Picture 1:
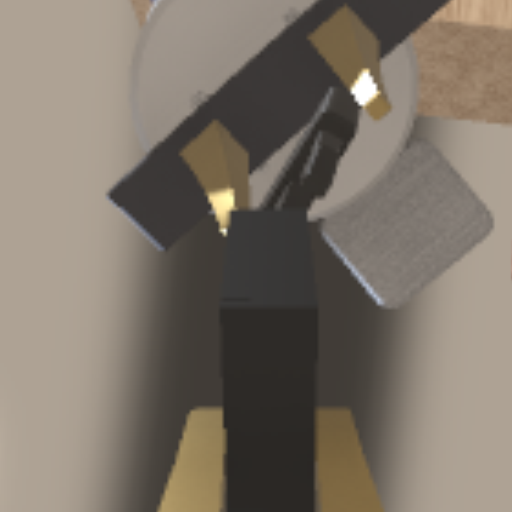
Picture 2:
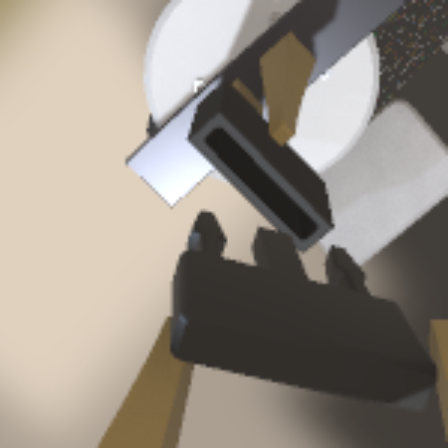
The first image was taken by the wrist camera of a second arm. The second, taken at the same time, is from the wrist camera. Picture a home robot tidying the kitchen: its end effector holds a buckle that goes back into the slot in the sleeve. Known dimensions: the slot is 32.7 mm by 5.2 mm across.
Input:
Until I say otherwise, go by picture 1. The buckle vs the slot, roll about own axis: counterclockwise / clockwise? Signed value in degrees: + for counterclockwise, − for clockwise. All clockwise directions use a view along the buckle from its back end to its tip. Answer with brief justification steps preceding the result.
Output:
Across its tip, its midline runs from x=264, y=242 to x=287, y=255
Matched to the slot, that would run from x=262, y=248 to x=289, y=249
So it's rolled about 30° counterclockwise
=> 30
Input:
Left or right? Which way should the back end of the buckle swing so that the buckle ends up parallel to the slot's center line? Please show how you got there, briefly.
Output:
Tip at x=275, y=249
50 mm back along its center line: x=305, y=162
If it were straight, that would be at x=273, y=159
The difference has a component of 32.0 px right
At about 4.81 px/mm, that's 32.0 / 4.81 = 6.7 mm
Its back end leans asin(6.7 / 50) = 8° that way, so its tip points left
=> Left
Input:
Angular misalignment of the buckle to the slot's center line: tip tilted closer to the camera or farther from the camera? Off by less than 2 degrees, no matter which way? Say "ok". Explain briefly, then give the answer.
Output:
Tip at x=275, y=249
50 mm back along its center line: x=305, y=162
If it were straight, that would be at x=273, y=159
The difference has a component of 3.2 px farther from the camera
At about 4.55 px/mm, that's 3.2 / 4.55 = 0.7 mm
Its back end leans asin(0.7 / 50) = 1° that way, so its tip points closer to the camera
=> ok
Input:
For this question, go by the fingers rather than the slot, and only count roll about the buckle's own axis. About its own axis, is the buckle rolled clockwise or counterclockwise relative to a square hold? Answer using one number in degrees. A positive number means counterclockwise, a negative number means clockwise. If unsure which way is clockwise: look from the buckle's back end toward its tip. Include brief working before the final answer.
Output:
Across its tip, its midline runs from x=264, y=242 to x=287, y=255
Square in the fingers, that would run from x=266, y=239 to x=284, y=258
So it's rolled about 18° clockwise
=> -18
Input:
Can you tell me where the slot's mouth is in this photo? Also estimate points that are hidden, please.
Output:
x=269, y=337
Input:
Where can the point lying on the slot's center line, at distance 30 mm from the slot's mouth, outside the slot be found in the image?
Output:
x=268, y=252
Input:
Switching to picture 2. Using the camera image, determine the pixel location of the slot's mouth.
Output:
x=262, y=185
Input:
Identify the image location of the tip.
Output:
x=270, y=240
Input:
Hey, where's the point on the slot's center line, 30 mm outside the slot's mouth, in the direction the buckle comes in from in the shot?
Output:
x=262, y=242
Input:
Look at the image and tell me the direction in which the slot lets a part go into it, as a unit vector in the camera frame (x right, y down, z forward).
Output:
[-0.08, -0.41, 0.91]
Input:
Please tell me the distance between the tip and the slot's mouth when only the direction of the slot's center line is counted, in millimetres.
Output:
29.1
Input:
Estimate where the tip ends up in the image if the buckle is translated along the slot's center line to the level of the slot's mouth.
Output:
x=269, y=184
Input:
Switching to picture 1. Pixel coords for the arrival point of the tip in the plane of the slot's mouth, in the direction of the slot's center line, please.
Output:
x=277, y=330
